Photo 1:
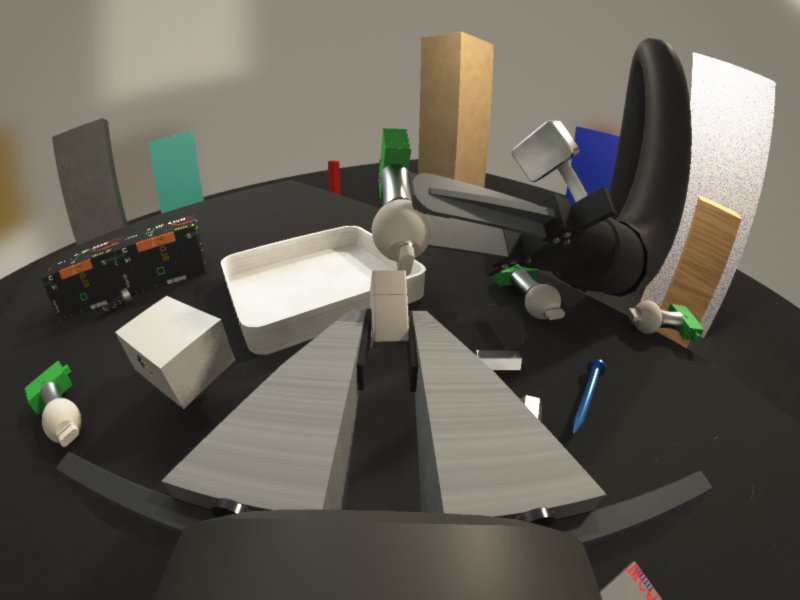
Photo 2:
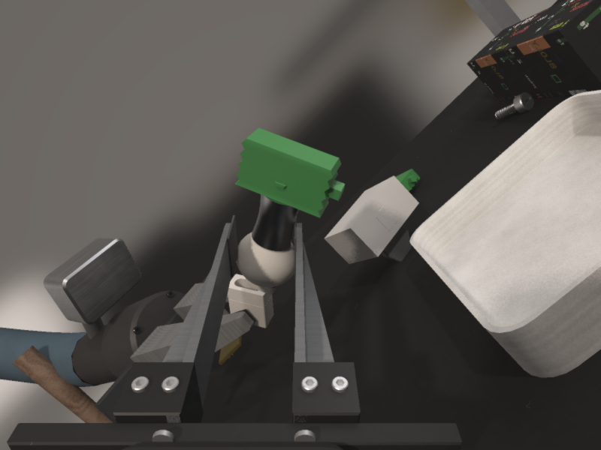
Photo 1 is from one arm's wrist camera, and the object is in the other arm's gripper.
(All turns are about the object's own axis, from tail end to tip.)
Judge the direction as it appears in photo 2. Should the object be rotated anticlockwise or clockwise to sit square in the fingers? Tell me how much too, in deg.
anticlockwise, 20°

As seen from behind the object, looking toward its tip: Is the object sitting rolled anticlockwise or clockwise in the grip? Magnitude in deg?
clockwise, 20°

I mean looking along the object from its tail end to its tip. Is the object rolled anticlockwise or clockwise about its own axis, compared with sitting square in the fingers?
clockwise

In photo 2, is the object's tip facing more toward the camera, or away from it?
away

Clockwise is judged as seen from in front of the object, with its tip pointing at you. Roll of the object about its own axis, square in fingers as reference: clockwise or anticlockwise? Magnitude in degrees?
anticlockwise, 20°
